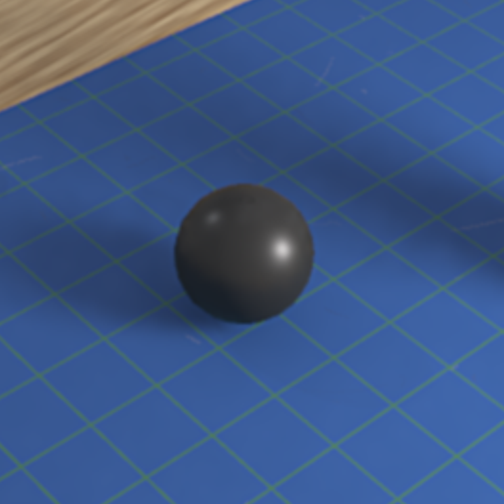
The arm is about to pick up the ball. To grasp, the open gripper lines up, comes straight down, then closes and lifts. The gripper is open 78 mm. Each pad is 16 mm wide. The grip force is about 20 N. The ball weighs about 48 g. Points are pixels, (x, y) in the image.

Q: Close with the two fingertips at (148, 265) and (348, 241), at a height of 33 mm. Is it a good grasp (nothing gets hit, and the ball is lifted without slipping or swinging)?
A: Yes.
